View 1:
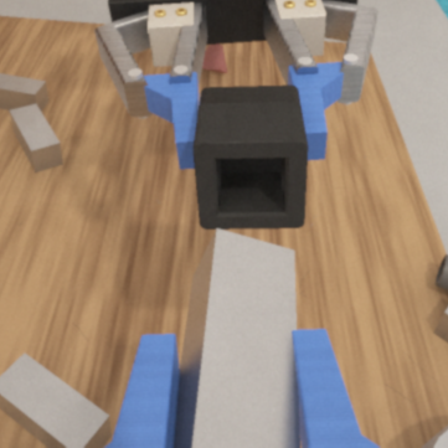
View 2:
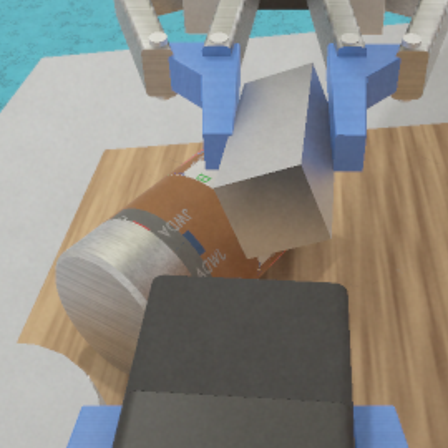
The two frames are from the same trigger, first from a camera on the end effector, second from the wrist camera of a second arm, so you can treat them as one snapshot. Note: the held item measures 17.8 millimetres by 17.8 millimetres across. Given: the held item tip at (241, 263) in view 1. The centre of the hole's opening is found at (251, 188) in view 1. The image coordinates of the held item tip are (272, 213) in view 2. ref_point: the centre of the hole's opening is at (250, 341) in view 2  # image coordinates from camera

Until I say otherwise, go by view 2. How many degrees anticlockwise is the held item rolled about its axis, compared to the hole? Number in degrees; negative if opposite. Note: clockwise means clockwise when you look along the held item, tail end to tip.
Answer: -21
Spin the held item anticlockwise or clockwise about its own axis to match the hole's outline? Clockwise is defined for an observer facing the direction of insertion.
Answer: anticlockwise
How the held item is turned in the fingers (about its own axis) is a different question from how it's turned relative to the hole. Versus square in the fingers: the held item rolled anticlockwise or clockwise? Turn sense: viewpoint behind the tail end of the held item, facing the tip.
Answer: clockwise
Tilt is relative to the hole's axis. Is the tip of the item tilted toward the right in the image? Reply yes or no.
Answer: no
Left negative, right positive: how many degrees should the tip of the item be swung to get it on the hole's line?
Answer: 3°
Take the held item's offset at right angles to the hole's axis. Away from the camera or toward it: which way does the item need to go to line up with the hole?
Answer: away
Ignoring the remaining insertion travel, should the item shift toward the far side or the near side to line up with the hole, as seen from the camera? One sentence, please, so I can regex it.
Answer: It should shift toward the far side.
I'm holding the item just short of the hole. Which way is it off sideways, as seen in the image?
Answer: Right.
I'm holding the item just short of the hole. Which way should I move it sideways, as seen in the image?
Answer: Left.
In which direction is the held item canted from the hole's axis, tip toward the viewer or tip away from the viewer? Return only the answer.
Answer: toward
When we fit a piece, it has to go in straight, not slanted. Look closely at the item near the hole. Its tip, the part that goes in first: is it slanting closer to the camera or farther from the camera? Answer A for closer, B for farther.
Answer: A
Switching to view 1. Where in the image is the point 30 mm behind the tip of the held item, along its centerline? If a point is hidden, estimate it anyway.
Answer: (233, 393)
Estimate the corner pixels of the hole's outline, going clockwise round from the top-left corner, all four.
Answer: (215, 160), (285, 159), (284, 214), (218, 214)
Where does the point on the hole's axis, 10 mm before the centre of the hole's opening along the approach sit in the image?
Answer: (251, 212)
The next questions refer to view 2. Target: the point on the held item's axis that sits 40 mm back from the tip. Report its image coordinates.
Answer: (288, 117)
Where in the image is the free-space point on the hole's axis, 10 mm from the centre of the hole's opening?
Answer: (254, 295)
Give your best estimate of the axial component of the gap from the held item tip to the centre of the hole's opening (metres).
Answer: 0.0297 m
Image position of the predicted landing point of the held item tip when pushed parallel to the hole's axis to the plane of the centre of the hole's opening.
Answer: (264, 336)
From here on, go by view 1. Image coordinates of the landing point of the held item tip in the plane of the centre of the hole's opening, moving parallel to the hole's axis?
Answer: (242, 183)
